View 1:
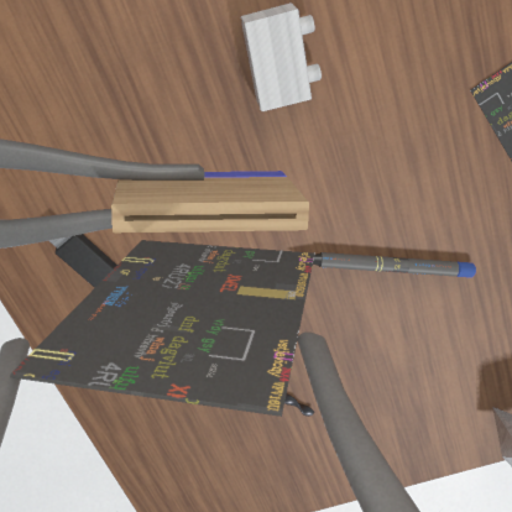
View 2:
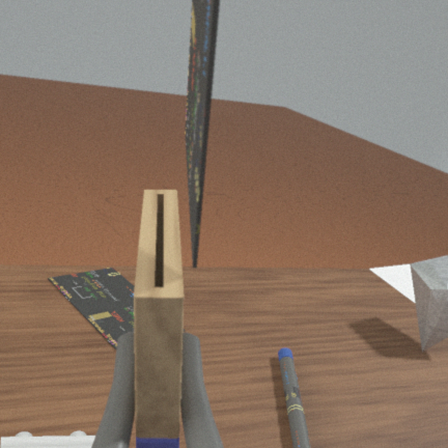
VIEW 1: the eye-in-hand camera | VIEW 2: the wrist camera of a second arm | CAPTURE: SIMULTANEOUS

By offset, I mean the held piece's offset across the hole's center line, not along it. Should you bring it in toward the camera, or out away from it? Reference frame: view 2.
In toward the camera
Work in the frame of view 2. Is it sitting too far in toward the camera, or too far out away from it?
Too far out away from it
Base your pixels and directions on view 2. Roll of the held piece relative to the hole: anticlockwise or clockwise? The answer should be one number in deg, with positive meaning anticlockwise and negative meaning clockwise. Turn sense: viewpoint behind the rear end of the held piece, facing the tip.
0.3
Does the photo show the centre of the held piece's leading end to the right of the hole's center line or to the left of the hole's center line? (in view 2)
Right
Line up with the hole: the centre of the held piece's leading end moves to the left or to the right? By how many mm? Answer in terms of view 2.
Left, 7.0 mm
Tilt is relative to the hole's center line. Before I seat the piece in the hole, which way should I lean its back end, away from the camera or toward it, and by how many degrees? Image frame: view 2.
Away from the camera, by 16.7 degrees.
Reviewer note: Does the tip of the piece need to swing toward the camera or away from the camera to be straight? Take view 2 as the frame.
The tip needs to swing 16.7° toward the camera.
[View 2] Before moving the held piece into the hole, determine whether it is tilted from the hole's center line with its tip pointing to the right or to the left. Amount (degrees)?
Left, 1.0 degrees
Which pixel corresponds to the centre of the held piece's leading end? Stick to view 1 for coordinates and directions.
x=225, y=247
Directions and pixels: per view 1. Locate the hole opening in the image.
x=210, y=217
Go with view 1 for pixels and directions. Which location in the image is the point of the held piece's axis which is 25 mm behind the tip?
x=207, y=276
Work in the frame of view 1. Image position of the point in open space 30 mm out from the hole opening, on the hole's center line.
x=218, y=247
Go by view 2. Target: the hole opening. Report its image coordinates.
x=159, y=232
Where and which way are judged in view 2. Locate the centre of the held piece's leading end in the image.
x=189, y=190
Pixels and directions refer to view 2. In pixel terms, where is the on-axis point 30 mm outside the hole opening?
x=161, y=105
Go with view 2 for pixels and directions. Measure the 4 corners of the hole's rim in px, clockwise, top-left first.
x=157, y=194, x=163, y=194, x=163, y=286, x=154, y=286
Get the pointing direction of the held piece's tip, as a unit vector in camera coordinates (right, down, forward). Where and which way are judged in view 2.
[-0.01, 0.74, 0.67]
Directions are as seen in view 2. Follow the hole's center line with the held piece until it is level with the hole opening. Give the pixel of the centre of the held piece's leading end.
x=188, y=225
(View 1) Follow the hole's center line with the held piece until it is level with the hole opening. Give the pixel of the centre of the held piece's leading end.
x=222, y=238
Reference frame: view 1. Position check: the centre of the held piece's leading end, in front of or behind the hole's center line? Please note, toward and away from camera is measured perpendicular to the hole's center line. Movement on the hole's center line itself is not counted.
Behind
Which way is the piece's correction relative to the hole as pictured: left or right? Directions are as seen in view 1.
Left
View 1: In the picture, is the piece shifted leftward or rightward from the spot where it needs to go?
It's shifted rightward.
